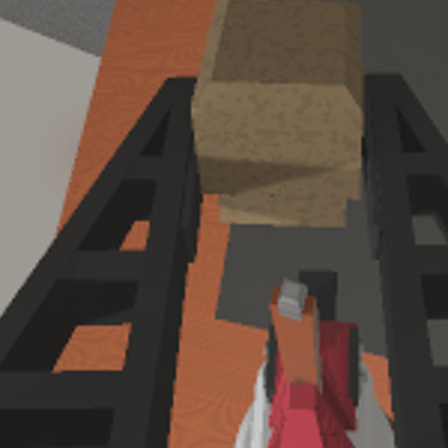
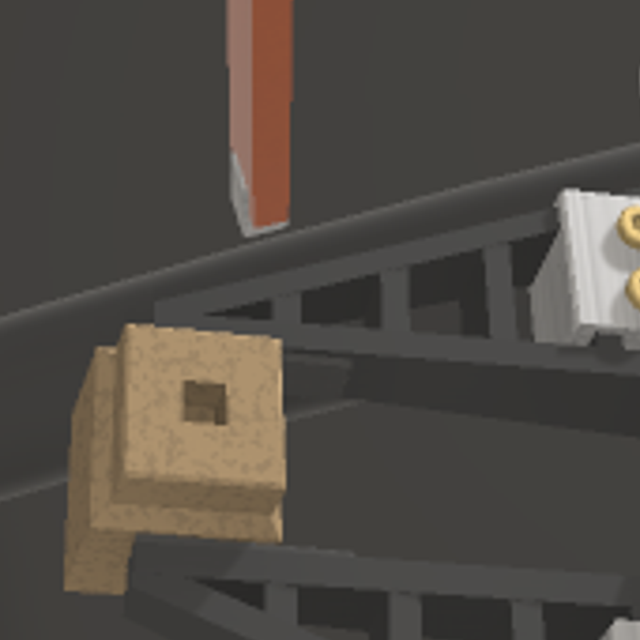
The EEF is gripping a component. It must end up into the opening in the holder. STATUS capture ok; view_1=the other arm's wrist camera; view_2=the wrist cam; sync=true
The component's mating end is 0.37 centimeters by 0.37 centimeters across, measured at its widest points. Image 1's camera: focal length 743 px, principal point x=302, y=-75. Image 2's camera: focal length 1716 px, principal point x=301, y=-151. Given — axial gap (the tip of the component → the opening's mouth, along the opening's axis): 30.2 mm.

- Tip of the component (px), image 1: x=291, y=290
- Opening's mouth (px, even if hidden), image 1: x=287, y=176
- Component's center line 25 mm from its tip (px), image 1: x=297, y=335
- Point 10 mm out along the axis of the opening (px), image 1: x=288, y=223
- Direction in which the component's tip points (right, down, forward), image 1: [-0.03, -0.68, -0.73]
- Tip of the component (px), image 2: x=259, y=221
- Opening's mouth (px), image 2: x=205, y=402
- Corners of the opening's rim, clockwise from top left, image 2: x=183, y=380, x=226, y=384, x=227, y=425, x=183, y=421
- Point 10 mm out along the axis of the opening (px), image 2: x=230, y=349
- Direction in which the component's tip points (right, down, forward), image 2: [-0.02, 0.71, 0.70]
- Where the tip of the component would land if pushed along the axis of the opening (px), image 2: x=180, y=399
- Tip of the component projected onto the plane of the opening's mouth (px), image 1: x=287, y=161
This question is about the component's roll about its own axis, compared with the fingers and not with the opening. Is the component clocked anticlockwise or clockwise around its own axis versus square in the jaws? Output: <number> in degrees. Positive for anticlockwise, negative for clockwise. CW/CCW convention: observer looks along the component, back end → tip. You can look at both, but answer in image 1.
14
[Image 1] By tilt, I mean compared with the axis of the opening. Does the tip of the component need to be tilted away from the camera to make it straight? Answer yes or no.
yes
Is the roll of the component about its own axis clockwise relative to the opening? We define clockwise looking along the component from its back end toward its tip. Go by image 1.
No
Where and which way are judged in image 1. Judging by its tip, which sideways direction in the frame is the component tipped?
Left
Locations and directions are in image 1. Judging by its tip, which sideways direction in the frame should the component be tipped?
Right
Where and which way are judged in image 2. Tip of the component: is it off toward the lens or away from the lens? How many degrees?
Away from the lens, 6°
